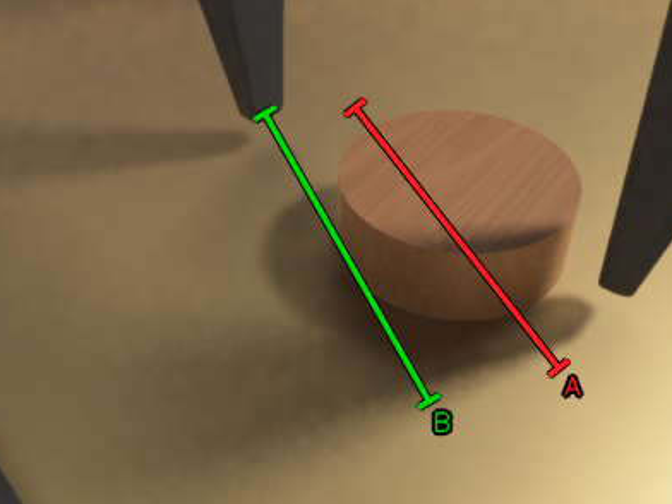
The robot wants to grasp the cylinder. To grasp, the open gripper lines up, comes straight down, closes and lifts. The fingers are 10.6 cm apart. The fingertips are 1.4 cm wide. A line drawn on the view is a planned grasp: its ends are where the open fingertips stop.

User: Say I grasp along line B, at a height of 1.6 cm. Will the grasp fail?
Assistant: Yes.
